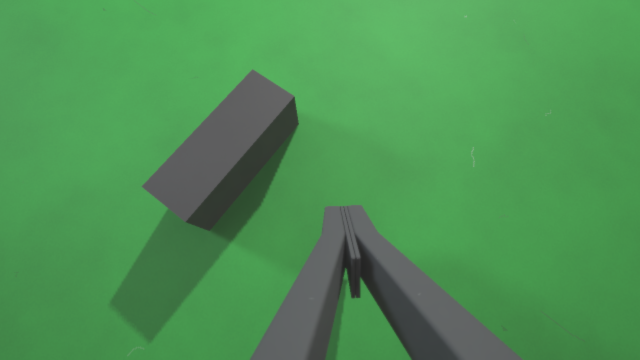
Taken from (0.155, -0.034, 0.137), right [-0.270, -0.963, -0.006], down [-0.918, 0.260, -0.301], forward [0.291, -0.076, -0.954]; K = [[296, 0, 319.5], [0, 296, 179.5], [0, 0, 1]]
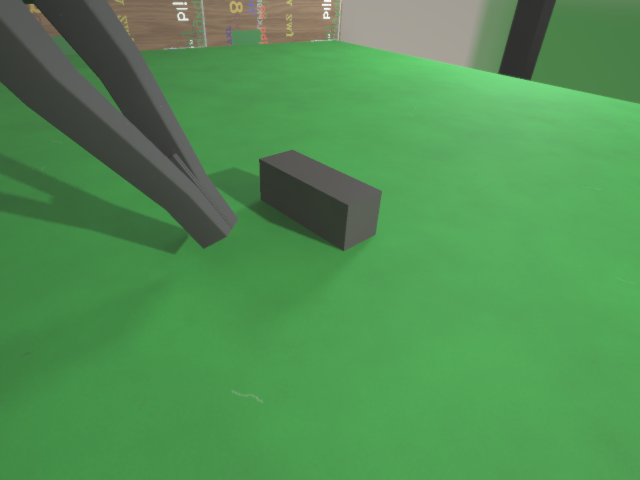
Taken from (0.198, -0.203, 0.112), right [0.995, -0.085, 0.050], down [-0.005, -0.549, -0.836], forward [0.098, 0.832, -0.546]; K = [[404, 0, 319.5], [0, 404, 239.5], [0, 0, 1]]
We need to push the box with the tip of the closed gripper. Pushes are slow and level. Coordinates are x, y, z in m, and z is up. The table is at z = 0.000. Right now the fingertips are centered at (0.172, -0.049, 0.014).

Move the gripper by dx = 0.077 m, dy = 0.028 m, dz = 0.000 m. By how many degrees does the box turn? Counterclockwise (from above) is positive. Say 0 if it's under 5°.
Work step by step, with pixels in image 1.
The push goes from (343, 221) to (242, 84).
In image 1, it goes mostly up.
The center of mass is at (230, 151).
The push's line passes right of the center of mass.
Pushing up, right of the center of mass, turns it counterclockwise.
Answer: 48

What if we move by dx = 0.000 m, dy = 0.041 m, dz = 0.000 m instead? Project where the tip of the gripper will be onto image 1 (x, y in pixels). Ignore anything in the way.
(247, 248)

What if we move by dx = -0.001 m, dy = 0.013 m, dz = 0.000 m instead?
(314, 232)
